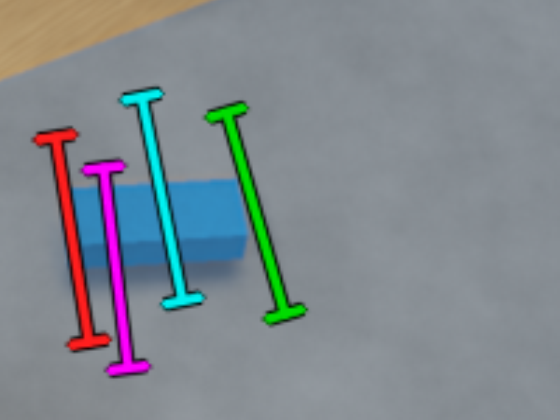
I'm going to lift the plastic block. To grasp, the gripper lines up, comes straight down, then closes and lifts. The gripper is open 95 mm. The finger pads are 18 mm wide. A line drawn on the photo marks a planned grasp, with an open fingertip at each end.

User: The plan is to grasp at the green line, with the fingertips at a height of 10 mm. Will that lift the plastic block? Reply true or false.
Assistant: true
